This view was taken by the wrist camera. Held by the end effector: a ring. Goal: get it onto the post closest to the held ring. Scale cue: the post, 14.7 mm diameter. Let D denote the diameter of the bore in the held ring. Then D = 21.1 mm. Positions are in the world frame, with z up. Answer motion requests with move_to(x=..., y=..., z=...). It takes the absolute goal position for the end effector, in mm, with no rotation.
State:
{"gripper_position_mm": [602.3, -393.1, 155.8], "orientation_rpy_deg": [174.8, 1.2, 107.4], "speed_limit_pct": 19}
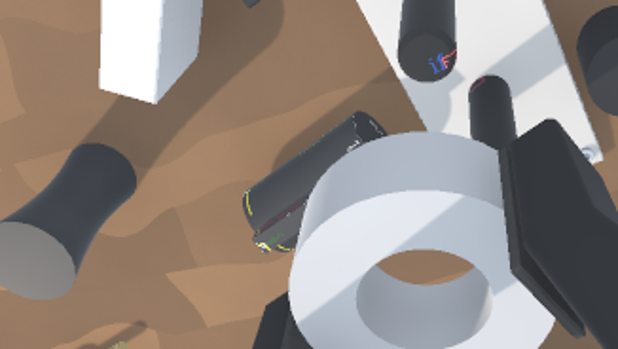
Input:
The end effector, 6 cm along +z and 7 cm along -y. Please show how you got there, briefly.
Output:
Now at [602.3, -393.1, 155.8]
Move by [0.0, -70.0, 60.0]
x: 602.3 + 0.0 = 602.3
y: -393.1 - 70.0 = -463.1
z: 155.8 + 60.0 = 215.8
=> move_to(x=602.3, y=-463.1, z=215.8)

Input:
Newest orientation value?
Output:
[174.8, 1.2, 107.4]
